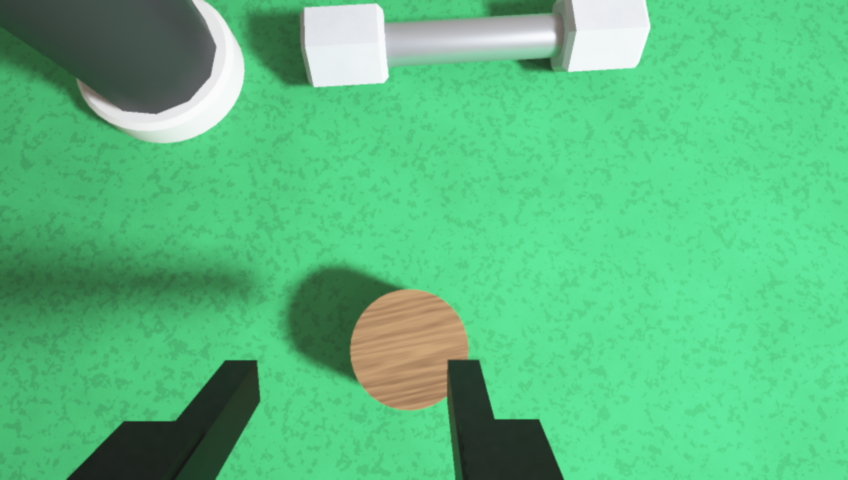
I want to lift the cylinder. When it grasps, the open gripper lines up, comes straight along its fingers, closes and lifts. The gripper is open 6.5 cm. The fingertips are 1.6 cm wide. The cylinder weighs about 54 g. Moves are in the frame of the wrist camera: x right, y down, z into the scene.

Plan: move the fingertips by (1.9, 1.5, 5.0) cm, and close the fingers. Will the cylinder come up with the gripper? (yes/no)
no

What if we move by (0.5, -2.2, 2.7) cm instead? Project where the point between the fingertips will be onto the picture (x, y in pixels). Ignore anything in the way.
(376, 304)

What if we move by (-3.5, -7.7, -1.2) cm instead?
(238, 151)

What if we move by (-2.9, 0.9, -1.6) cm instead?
(251, 425)

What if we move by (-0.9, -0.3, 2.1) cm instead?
(337, 356)
